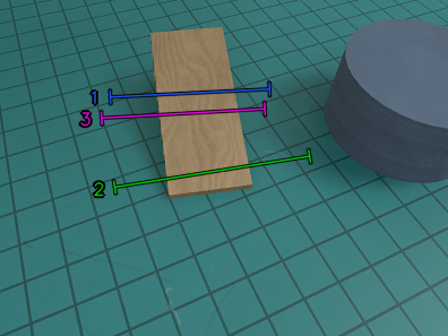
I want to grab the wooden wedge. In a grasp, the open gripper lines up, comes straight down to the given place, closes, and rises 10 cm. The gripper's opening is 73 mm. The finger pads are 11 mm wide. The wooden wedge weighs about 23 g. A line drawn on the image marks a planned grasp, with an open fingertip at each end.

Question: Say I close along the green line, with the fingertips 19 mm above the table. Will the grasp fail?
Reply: Yes
